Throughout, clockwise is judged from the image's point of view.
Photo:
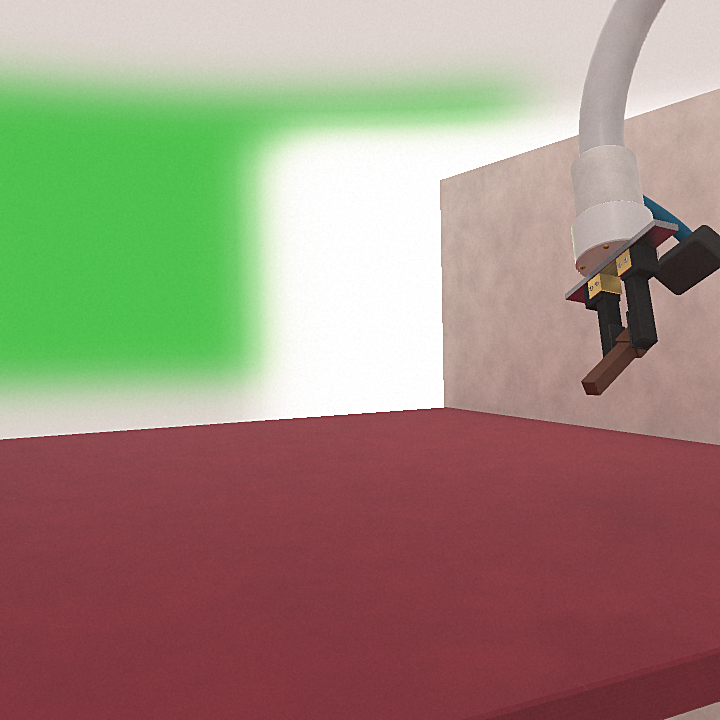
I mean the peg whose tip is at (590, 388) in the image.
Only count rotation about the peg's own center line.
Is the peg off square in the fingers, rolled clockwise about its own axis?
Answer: Yes
